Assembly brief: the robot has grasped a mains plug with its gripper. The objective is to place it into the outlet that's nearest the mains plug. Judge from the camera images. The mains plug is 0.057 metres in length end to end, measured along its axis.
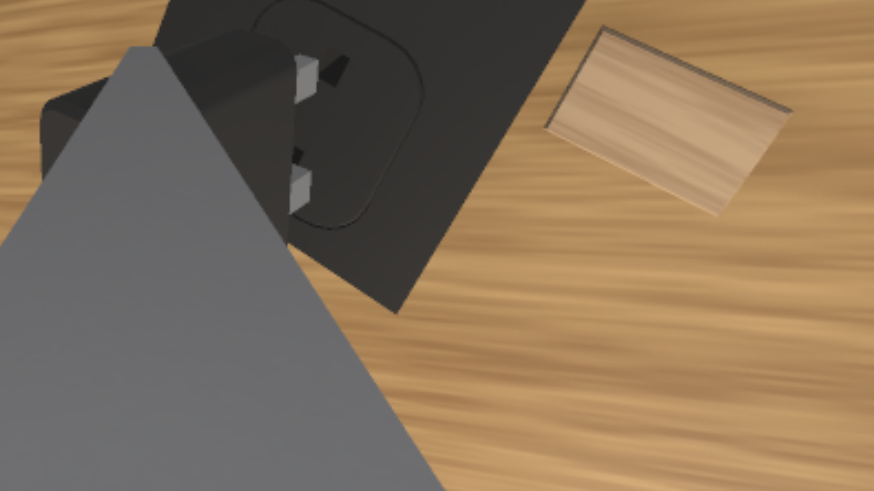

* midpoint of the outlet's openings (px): (309, 114)
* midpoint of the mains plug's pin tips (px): (305, 128)
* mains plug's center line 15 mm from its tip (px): (257, 156)
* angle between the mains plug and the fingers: 43°
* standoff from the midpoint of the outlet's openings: 7 mm
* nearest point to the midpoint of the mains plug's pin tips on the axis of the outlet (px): (295, 126)
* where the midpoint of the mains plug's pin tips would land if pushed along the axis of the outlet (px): (319, 115)
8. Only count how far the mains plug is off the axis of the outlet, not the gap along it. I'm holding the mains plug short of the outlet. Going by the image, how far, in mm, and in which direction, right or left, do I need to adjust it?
2 mm, left
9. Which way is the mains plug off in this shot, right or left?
It's off to the right.
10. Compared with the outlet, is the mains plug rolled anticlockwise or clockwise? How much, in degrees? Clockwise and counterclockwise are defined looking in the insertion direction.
anticlockwise, 19°
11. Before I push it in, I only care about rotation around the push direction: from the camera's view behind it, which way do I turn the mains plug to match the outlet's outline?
Clockwise
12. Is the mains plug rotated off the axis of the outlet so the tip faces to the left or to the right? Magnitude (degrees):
right, 11°
